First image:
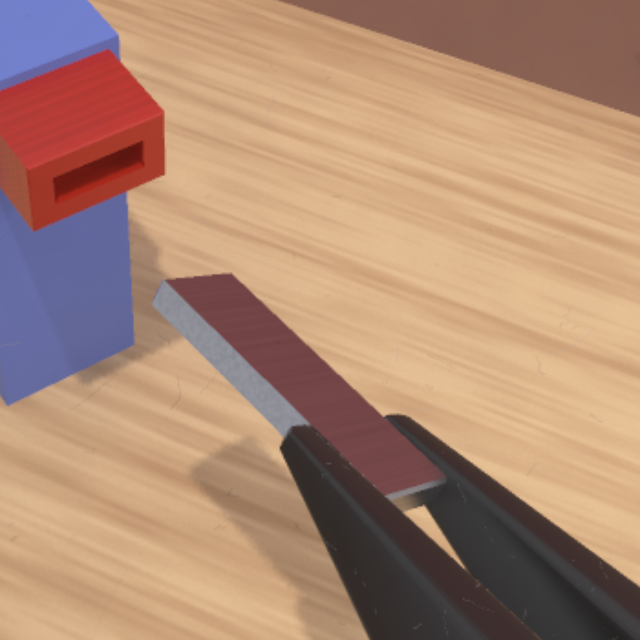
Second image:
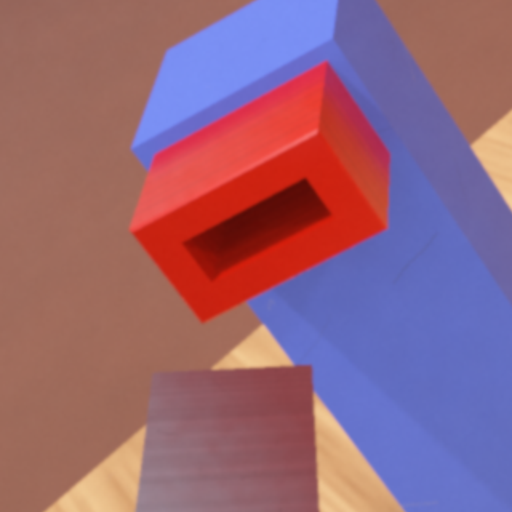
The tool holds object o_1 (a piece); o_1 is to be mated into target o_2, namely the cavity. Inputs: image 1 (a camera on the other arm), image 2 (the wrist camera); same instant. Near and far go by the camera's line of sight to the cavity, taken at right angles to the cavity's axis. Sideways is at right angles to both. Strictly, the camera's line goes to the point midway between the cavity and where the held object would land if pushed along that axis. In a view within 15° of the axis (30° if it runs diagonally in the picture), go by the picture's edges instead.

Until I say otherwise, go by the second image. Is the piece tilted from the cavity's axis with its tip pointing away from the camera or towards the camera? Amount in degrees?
Away, 4 degrees
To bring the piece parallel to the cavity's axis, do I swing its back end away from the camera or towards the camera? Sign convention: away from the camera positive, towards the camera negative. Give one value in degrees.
+4
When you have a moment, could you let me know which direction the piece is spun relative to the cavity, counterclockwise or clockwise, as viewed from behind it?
Clockwise
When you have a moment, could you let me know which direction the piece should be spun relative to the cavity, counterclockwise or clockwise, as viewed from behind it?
Counterclockwise
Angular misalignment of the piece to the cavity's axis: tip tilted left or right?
Left
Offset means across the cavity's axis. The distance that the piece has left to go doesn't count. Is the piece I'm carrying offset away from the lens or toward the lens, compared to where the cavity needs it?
It's offset away from the lens.
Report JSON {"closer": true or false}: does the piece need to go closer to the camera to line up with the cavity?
{"closer": true}
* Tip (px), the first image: (189, 286)
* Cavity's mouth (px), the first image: (99, 172)
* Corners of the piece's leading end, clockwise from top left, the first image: (162, 280), (225, 273), (216, 292), (153, 299)
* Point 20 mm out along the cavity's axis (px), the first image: (147, 231)
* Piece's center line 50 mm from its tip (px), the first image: (358, 450)
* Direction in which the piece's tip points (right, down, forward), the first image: [-0.65, -0.55, 0.52]
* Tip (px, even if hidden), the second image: (234, 386)
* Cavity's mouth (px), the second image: (258, 231)
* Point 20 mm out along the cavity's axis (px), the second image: (243, 307)
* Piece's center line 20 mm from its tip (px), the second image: (230, 484)
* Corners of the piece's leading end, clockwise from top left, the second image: (159, 374), (306, 366), (307, 398), (161, 406)
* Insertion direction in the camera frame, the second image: [0.00, -0.42, 0.91]
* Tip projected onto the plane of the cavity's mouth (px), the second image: (261, 235)
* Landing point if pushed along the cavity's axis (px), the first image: (99, 175)
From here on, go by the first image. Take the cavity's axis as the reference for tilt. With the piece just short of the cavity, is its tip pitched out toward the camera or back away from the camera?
Out toward the camera
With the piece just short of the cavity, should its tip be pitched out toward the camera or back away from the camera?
Back away from the camera
